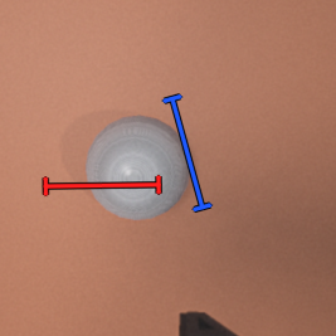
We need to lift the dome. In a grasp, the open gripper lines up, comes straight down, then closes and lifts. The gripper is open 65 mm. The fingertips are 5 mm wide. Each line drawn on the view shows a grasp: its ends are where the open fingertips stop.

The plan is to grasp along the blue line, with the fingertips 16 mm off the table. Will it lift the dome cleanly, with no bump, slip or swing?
No.
